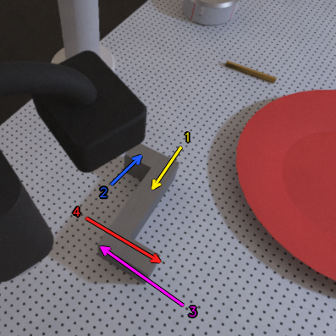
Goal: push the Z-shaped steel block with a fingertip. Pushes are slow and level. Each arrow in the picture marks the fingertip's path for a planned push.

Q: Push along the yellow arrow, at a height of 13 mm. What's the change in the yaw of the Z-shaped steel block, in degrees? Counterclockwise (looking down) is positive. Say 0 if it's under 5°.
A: 0
